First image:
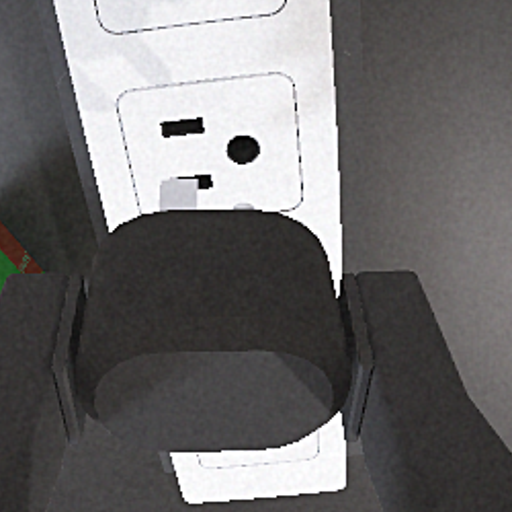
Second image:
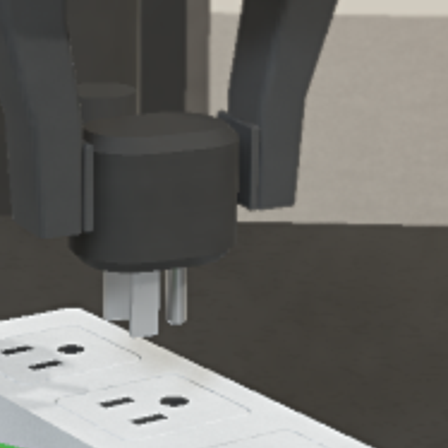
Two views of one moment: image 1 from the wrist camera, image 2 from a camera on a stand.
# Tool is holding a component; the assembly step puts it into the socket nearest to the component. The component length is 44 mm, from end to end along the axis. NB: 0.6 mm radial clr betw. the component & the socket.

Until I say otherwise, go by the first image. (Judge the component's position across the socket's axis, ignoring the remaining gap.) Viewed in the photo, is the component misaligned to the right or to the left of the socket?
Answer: Left
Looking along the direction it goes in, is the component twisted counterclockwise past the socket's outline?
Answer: No.
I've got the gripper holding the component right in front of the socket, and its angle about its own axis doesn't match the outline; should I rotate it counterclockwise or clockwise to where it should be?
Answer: Rotate it 7° counterclockwise.
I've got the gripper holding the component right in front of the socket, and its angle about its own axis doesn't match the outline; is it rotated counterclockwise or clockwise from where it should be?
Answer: It's rotated 7° clockwise from where it should be.
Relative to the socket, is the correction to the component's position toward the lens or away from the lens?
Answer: Toward the lens
